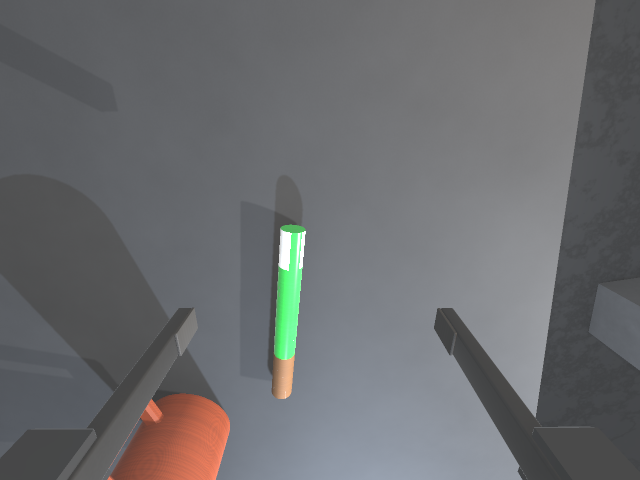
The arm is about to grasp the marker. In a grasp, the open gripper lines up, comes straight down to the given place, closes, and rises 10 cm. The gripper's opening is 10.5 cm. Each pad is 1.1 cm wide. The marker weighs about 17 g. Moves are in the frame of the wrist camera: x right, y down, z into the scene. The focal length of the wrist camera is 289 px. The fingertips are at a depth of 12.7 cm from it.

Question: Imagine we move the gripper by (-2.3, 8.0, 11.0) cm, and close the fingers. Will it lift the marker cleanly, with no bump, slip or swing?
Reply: Yes

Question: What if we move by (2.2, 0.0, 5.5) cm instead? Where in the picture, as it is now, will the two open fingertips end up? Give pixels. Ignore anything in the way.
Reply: (268, 294) and (434, 294)

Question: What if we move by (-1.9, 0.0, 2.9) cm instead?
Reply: (183, 302) and (378, 303)

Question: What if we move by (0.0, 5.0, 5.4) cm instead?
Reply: (233, 375) and (401, 374)

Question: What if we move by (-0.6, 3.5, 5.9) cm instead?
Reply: (226, 347) and (390, 347)

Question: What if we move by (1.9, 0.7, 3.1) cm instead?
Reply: (255, 314) and (446, 314)

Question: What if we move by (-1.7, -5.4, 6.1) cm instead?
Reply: (210, 209) and (372, 210)

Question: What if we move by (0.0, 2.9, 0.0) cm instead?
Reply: (196, 384) and (435, 384)

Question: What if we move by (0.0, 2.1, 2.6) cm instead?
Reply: (217, 344) and (415, 344)
